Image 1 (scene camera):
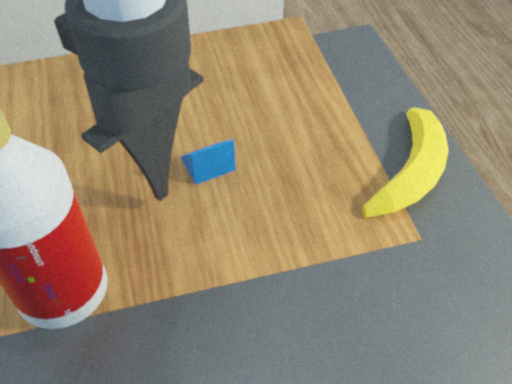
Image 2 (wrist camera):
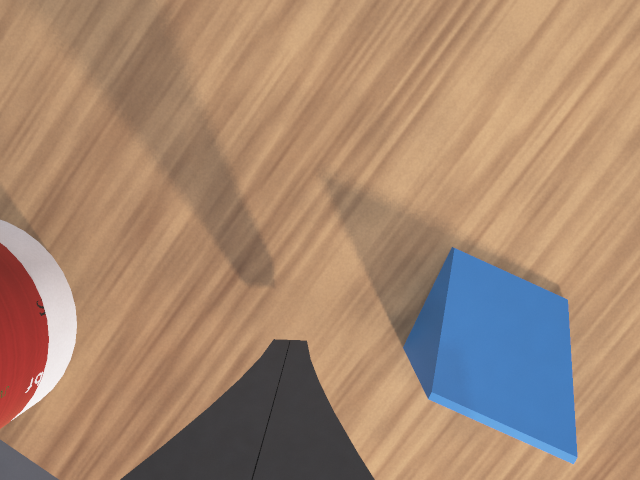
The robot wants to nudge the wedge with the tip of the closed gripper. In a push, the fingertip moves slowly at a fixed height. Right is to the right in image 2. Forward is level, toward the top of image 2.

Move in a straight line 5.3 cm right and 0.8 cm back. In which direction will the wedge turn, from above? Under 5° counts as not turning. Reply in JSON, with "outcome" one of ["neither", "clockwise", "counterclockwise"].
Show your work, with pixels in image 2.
The push goes from (290, 347) to (468, 374).
In image 2, it goes mostly right.
The center of mass is at (489, 350).
The push's line passes below the center of mass.
Pushing right, below the center of mass, turns it counterclockwise.
Answer: {"outcome": "counterclockwise"}
